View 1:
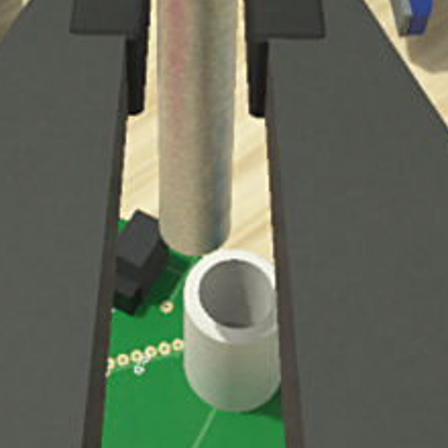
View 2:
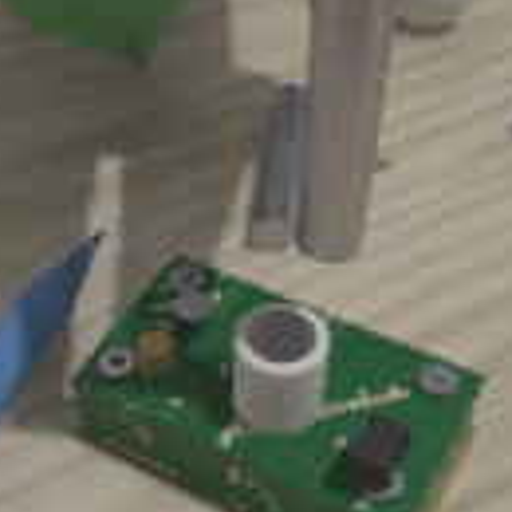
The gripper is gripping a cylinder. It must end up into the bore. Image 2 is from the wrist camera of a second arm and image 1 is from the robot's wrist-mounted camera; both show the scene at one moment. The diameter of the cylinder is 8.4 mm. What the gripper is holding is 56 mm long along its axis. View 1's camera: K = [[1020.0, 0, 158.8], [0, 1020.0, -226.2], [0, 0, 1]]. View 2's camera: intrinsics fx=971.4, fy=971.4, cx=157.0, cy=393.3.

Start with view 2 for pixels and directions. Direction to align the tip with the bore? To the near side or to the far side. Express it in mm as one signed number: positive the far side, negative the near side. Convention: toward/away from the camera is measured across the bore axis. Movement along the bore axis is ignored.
-2.9

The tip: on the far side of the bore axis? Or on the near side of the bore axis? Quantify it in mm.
Far side, 2.9 mm
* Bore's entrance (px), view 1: [236, 292]
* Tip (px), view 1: [195, 224]
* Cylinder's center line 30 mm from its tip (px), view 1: [197, 27]
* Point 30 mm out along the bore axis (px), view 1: [242, 120]
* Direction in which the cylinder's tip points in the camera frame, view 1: [0.01, 0.88, 0.47]
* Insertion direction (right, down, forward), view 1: [0.01, 0.88, 0.47]
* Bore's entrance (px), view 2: [281, 336]
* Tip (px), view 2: [329, 239]
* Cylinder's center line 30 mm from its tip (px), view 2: [353, 21]
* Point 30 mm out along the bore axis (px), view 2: [292, 161]
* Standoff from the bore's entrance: 15.7 mm
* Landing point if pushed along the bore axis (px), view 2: [319, 323]
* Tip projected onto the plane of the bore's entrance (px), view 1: [194, 310]

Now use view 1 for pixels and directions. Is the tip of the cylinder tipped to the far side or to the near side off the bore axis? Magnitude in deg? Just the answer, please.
0°
